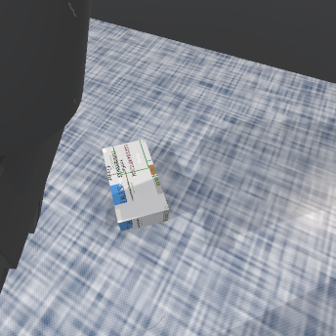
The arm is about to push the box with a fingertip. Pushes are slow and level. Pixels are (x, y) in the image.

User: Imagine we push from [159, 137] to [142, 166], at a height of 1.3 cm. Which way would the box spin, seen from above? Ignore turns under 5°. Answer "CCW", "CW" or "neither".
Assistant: CCW
